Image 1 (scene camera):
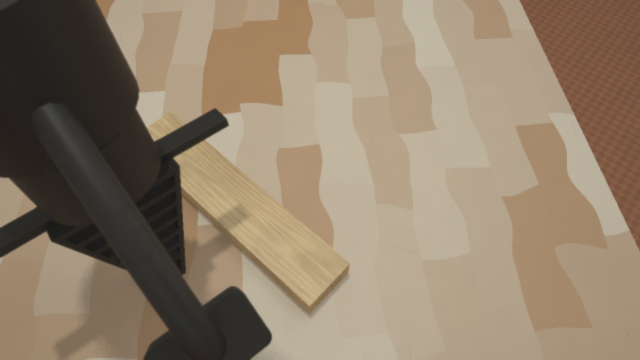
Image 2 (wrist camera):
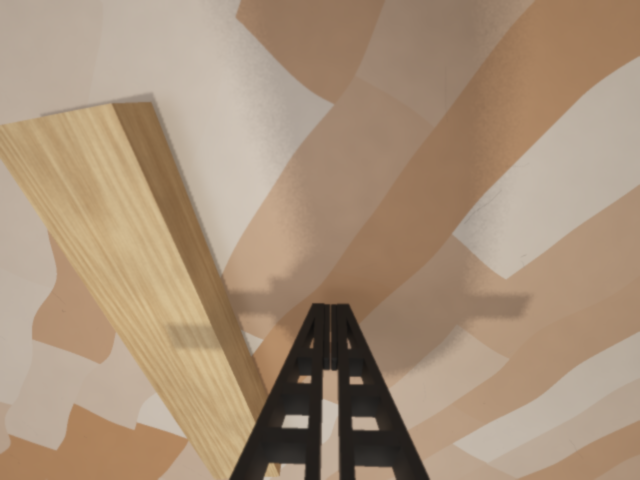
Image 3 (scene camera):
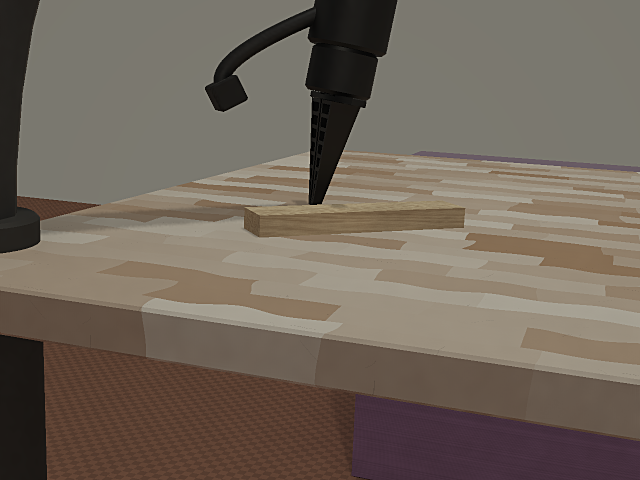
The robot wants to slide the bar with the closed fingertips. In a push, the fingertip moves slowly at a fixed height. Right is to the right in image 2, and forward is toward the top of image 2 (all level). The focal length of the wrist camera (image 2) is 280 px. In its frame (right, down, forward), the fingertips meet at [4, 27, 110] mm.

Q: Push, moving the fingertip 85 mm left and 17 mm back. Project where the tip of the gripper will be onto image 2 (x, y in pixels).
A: [131, 335]

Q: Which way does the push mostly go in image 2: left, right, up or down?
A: left

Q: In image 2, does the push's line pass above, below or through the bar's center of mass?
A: Above it

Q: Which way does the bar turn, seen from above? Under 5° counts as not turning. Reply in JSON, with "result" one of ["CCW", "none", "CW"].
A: {"result": "CCW"}
